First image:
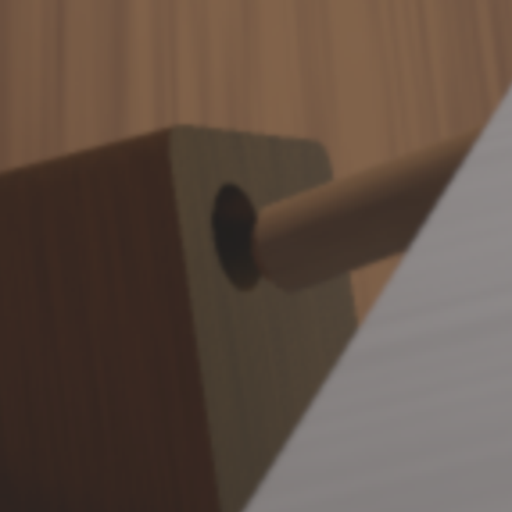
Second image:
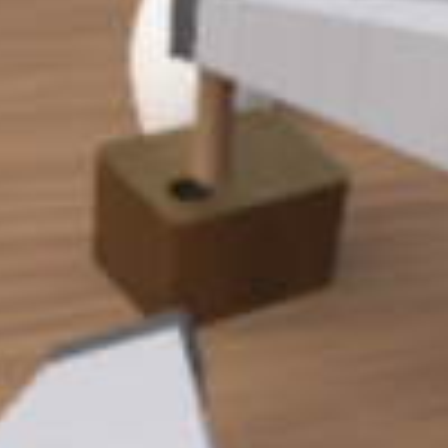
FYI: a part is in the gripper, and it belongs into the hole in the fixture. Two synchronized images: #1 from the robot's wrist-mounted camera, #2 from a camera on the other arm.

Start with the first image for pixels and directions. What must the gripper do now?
Swing the part's back end 6 degrees toward the bottom of the picture and 3 degrees to the far side, pivoting on its leading end. Shift the part 2.2 mm toward the top of the picture and 4.7 mm to the far side. Then push it straight in.
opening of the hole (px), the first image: [238, 236]
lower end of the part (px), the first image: [268, 254]
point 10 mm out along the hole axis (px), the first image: [336, 211]
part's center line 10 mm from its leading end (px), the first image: [364, 218]
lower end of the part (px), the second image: [211, 178]
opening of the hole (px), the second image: [188, 189]
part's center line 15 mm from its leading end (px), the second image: [214, 121]
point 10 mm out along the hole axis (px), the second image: [192, 150]
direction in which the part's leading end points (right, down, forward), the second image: [-0.02, 0.73, 0.68]
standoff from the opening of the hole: 4.7 mm
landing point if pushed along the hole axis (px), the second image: [209, 196]
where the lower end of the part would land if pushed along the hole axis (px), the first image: [221, 266]

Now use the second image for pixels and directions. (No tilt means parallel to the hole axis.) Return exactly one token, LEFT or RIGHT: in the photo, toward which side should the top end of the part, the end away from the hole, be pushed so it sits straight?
RIGHT

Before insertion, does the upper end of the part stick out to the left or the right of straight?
left

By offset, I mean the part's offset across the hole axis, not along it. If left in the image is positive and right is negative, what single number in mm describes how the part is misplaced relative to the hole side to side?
-4.7 mm

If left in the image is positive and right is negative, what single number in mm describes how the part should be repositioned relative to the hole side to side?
+4.7 mm
